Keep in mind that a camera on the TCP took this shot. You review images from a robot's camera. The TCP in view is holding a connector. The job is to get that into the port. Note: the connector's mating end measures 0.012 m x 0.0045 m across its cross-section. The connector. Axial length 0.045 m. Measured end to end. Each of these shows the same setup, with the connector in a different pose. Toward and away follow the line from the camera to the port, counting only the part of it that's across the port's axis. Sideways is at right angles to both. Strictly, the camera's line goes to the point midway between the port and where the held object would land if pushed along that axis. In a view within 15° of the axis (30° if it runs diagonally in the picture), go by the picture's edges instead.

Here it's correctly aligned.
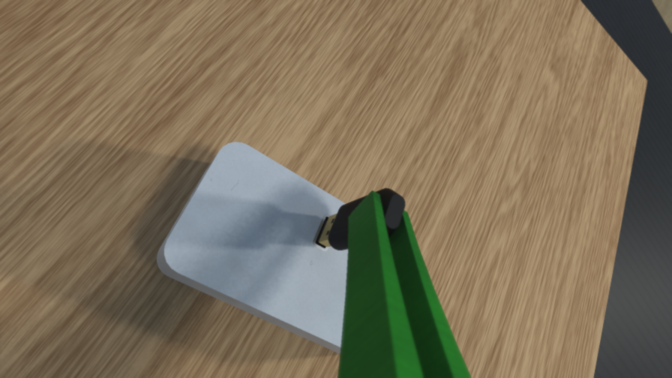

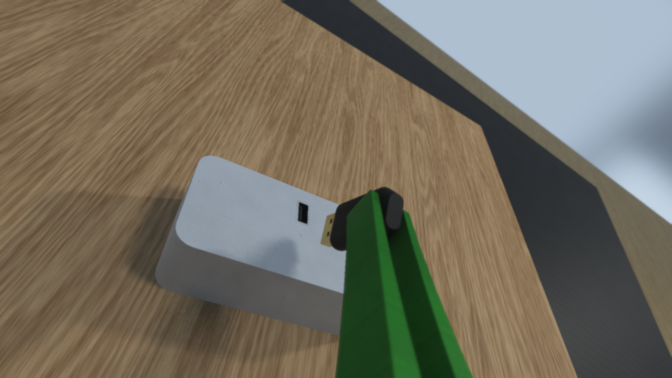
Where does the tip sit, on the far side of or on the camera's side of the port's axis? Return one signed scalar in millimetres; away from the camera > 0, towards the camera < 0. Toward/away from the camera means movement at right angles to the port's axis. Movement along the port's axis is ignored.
-21.9
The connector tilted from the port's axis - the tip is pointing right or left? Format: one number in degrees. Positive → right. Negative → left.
-14
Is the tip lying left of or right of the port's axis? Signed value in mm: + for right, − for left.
13.4
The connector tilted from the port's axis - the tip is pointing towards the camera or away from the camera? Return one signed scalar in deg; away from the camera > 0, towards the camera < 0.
27
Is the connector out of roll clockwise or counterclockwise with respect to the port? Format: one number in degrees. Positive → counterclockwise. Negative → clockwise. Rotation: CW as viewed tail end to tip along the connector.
1
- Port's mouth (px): (303, 213)
